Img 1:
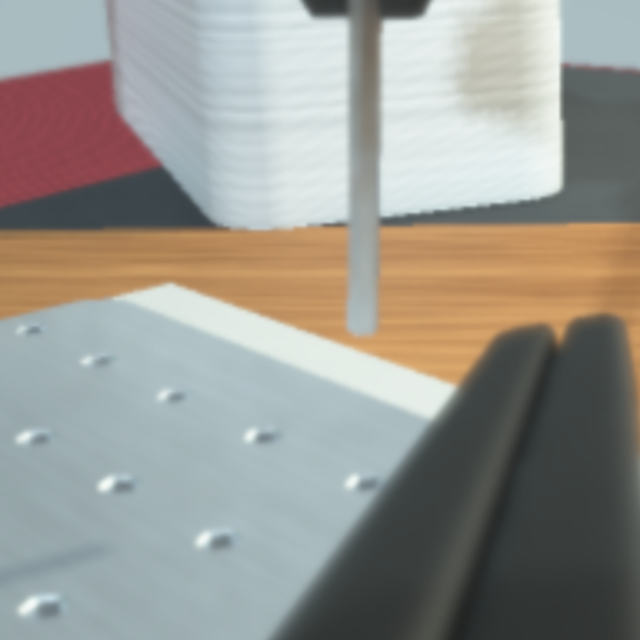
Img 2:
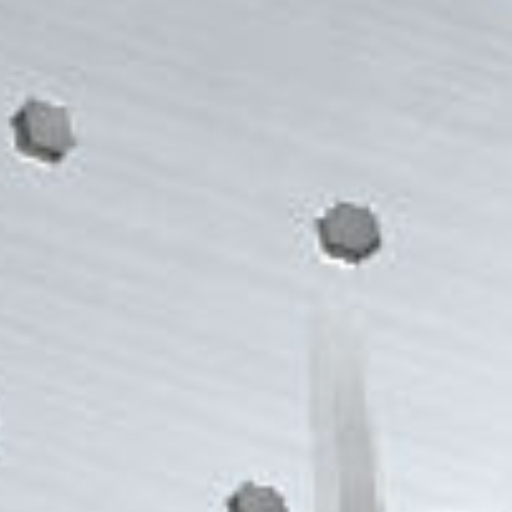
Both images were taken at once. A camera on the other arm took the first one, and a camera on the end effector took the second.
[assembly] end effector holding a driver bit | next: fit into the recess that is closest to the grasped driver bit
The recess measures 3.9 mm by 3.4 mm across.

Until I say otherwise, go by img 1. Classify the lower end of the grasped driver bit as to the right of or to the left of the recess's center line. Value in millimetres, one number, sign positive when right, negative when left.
0
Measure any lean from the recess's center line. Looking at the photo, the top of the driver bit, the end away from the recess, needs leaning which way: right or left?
left
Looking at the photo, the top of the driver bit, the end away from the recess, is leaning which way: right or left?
right
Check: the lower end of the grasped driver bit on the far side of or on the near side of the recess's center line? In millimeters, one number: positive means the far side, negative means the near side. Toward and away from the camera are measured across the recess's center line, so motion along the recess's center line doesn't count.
-1
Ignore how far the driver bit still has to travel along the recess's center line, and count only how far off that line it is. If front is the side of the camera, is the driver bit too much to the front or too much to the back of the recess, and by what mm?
Too much to the front, 1 mm.
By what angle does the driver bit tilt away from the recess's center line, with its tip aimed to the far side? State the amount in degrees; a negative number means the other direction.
8
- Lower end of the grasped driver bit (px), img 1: [362, 330]
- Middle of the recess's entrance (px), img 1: [368, 482]
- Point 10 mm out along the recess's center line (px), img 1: [363, 390]
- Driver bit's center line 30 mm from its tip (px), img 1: [365, 27]
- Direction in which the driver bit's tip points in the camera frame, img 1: [-0.05, 0.90, 0.42]
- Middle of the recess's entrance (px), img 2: [347, 233]
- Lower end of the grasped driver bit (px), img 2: [335, 324]
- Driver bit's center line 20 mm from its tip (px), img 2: [347, 472]
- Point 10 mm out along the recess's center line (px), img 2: [328, 273]
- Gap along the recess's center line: 17 mm
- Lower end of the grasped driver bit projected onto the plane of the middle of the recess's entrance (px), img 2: [367, 252]
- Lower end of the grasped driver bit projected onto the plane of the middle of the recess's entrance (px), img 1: [372, 488]
